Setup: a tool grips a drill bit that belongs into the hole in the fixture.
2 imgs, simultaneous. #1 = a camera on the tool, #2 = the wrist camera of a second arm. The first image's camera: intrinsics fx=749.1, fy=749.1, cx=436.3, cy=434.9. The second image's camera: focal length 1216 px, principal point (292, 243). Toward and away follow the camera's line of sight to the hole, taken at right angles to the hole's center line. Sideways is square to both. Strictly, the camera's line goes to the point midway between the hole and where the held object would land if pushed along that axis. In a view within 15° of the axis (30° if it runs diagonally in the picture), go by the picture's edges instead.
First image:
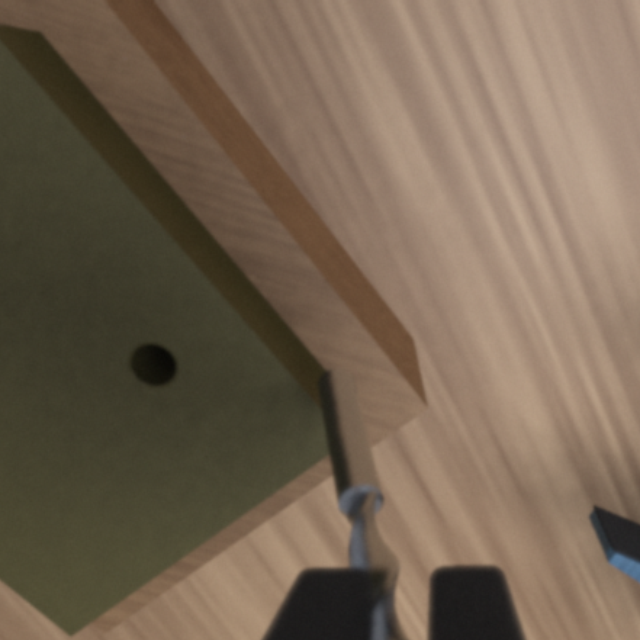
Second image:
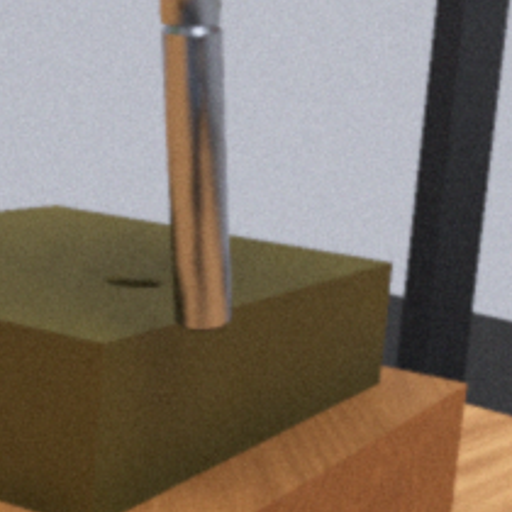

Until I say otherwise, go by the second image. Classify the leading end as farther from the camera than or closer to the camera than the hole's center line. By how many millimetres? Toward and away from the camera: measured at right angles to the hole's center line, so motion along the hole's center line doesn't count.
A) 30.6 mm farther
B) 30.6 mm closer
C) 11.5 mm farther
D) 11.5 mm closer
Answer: B
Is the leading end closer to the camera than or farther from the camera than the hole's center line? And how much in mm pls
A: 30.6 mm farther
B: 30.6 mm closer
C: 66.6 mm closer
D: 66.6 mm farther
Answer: B
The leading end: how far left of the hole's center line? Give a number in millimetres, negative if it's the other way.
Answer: -9.1
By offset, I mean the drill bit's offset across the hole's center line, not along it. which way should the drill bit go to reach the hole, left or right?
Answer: left
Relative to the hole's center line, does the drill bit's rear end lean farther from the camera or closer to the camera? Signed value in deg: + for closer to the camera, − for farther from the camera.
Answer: 11
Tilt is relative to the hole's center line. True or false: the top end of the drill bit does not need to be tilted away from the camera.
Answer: False
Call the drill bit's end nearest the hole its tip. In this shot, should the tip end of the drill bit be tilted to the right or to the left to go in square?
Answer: It should be tilted to the left.
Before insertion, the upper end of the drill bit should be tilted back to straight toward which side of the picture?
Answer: Right
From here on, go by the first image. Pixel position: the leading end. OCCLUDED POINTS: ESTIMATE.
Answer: (335, 382)
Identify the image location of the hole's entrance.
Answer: (153, 366)
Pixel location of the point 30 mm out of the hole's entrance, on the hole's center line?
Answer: (98, 437)
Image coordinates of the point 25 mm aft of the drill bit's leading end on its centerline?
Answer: (353, 466)
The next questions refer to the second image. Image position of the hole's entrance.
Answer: (133, 281)
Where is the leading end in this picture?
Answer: (203, 322)
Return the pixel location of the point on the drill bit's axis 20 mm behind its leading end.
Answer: (196, 155)
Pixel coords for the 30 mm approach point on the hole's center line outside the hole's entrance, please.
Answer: (150, 65)
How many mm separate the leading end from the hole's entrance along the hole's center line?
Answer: 1.7 mm
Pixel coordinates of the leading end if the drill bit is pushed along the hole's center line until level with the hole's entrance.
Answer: (202, 337)
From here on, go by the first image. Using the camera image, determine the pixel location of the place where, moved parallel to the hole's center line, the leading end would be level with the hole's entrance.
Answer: (336, 379)
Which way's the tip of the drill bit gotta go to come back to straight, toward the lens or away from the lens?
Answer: Away
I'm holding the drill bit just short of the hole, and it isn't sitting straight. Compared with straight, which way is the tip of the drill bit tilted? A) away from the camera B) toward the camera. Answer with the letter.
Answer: B
